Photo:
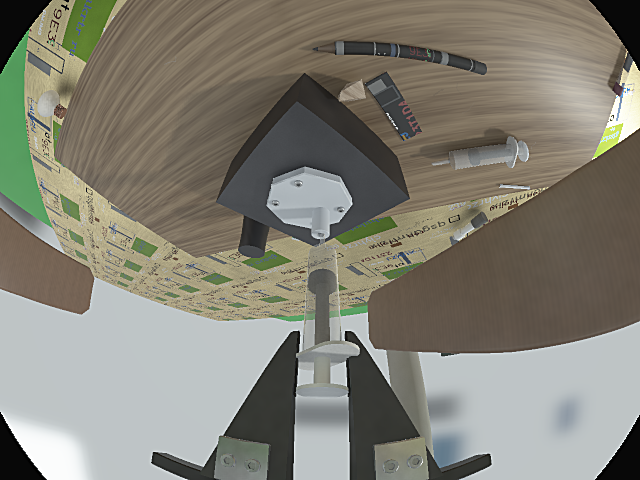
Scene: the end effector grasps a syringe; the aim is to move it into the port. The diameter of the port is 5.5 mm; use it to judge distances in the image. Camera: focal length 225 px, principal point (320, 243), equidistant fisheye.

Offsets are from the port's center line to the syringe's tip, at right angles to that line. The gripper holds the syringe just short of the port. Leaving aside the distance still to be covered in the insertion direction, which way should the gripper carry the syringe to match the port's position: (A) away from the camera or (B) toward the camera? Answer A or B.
A
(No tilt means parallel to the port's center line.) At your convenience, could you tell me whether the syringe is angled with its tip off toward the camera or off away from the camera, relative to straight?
Away
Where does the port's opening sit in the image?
(320, 234)
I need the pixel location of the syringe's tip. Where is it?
(322, 235)
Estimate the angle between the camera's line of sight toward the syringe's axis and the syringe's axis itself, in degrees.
36.5
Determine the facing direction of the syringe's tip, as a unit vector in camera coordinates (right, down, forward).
[0.01, -0.62, 0.78]
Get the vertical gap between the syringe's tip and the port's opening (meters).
0.0019
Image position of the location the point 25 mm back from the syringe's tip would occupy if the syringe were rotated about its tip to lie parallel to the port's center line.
(321, 269)
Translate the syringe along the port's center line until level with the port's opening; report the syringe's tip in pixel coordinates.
(322, 232)
